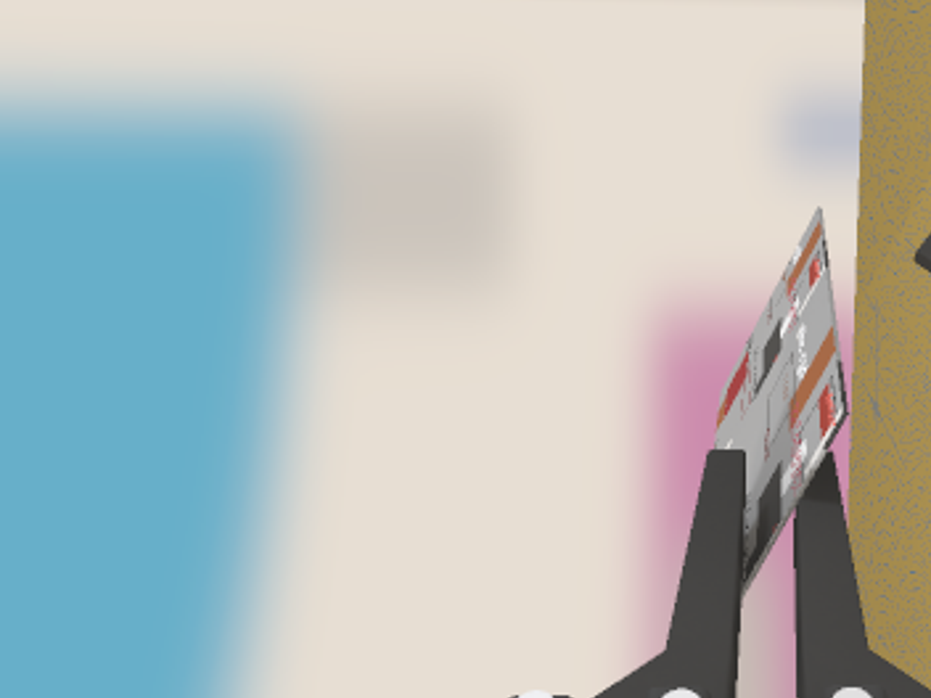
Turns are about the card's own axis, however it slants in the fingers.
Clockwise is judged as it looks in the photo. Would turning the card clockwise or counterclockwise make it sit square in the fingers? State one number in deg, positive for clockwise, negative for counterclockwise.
-25

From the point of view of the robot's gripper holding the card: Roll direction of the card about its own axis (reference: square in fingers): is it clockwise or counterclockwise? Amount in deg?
25° clockwise

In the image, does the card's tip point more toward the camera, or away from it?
away
